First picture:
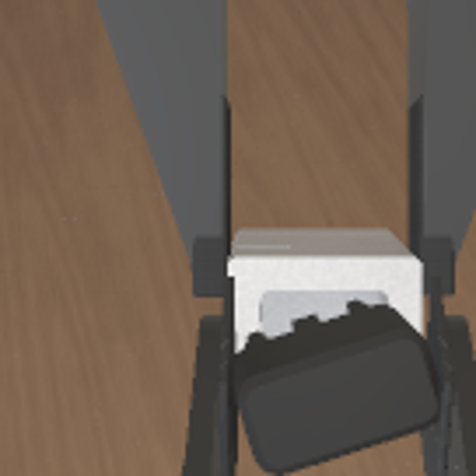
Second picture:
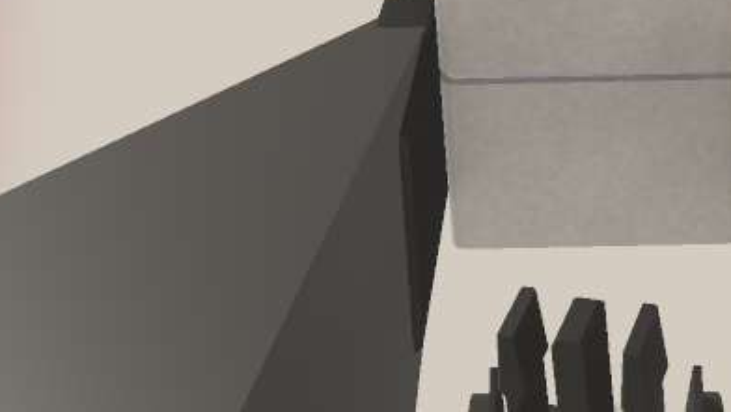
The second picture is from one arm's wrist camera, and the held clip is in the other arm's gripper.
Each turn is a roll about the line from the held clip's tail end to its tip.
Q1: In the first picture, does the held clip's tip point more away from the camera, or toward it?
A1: Away
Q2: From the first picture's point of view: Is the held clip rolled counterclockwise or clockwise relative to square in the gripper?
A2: Counterclockwise
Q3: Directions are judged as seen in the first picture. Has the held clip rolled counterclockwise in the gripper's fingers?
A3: Yes
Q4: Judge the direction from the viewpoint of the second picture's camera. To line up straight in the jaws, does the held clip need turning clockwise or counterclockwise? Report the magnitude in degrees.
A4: 17° counterclockwise
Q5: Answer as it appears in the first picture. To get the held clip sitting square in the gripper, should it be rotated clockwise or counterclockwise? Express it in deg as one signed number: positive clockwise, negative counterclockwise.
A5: 17
